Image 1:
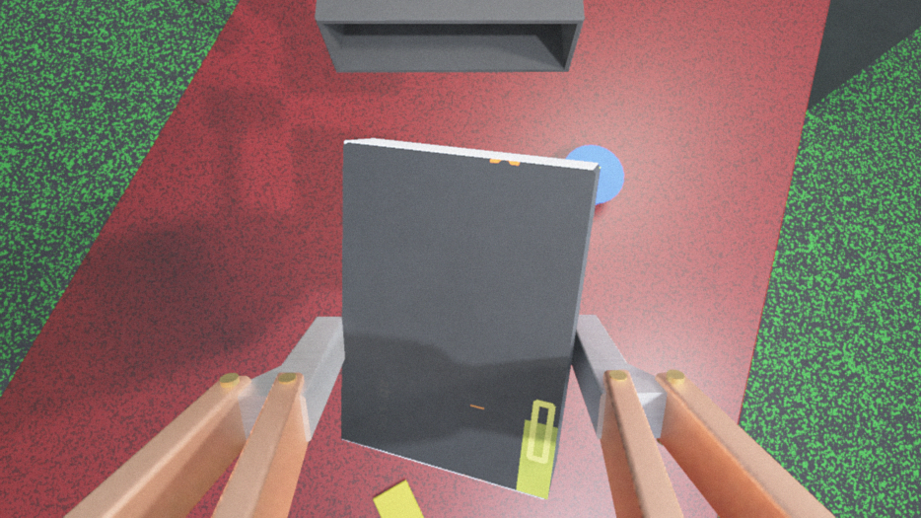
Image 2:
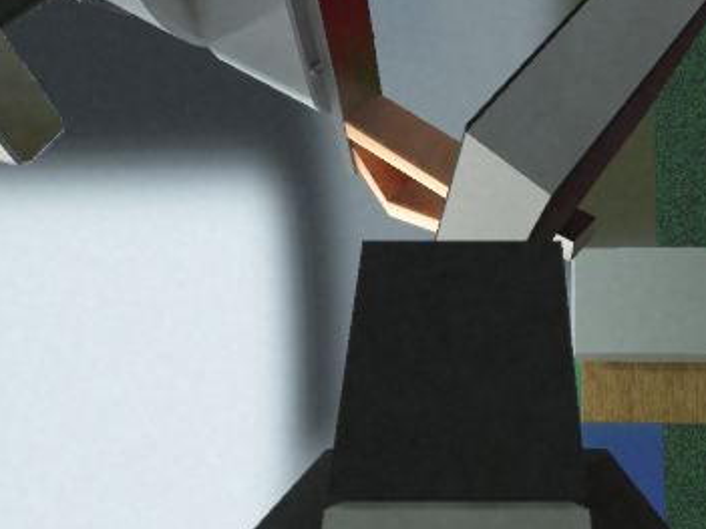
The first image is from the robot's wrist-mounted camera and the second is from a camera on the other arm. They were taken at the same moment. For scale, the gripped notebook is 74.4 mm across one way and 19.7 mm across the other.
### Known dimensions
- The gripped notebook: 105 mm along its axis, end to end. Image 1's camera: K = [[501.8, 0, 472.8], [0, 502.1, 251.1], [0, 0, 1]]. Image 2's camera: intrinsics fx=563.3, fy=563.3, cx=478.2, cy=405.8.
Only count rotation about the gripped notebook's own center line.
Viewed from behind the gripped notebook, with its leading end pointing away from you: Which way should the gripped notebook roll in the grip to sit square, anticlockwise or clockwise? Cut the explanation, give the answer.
clockwise
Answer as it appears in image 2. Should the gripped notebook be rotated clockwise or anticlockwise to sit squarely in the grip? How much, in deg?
18° anticlockwise
